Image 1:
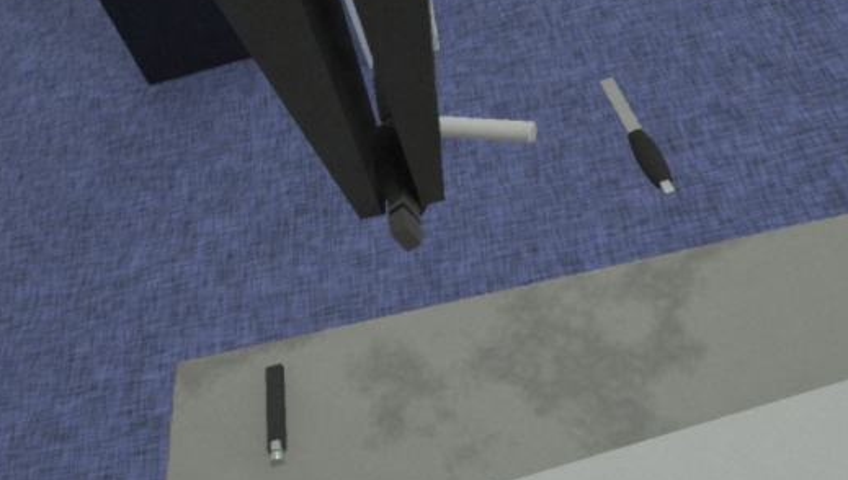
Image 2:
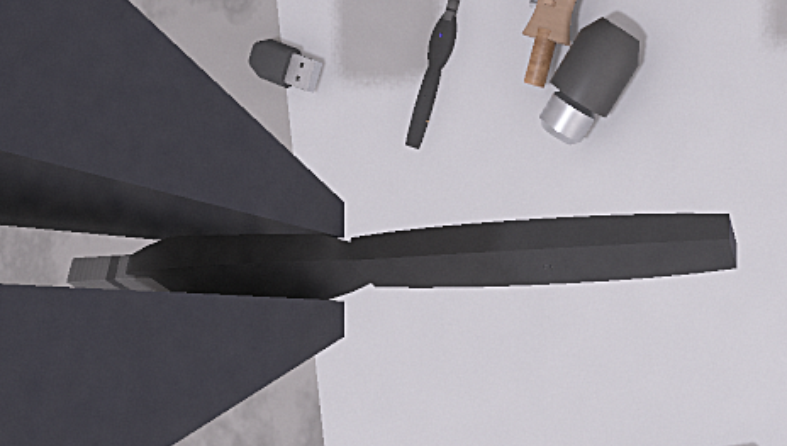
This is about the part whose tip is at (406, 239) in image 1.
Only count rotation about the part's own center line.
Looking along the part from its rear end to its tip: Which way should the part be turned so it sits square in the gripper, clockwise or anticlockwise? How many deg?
22° anticlockwise
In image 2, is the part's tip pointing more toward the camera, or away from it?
away
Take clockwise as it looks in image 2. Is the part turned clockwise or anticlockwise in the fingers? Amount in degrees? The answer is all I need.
22° clockwise
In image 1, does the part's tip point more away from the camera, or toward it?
toward
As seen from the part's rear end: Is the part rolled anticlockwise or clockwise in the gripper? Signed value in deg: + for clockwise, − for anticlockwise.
22
